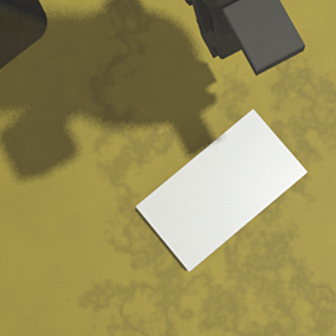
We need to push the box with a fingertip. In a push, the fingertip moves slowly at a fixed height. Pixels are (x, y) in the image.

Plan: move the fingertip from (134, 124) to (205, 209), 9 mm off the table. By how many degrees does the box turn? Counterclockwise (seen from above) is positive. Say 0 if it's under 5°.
27
